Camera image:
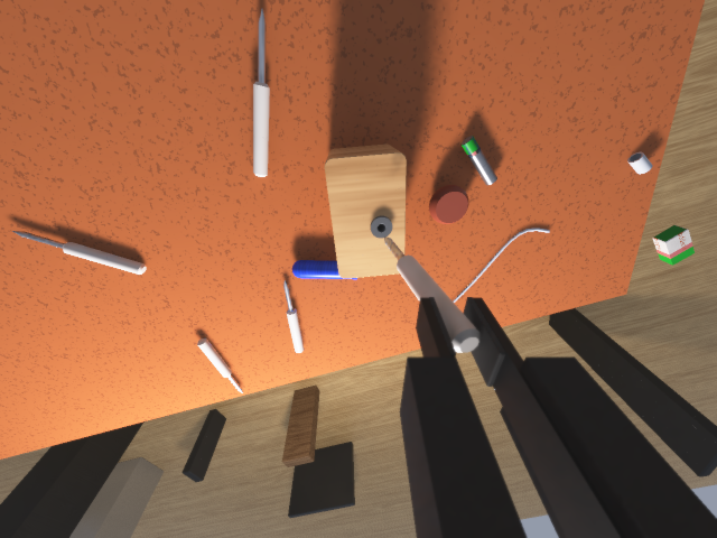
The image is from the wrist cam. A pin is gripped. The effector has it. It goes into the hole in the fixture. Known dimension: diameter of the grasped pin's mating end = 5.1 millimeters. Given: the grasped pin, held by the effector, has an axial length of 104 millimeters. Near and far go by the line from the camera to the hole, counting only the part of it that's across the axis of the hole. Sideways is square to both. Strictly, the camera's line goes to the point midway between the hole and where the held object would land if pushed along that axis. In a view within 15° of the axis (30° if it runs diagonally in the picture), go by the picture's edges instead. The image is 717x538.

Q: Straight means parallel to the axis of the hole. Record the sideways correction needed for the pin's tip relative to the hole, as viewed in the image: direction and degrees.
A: Right, 9°
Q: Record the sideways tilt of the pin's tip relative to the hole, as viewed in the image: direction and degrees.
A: Left, 9°
